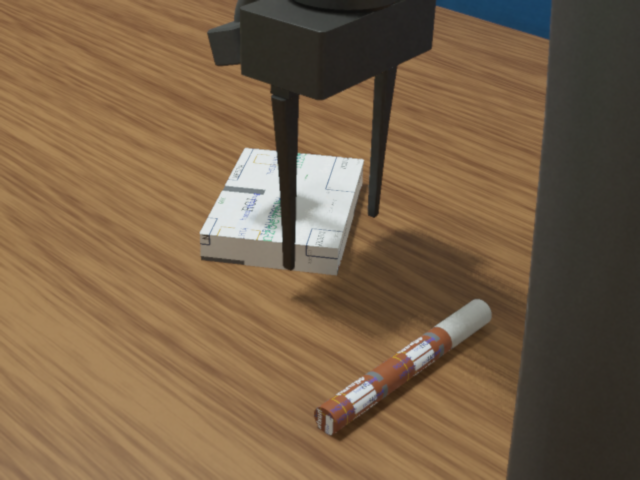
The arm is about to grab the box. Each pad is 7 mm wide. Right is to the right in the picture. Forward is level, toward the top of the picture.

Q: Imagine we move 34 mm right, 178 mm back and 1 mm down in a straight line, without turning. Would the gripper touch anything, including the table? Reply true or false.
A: false
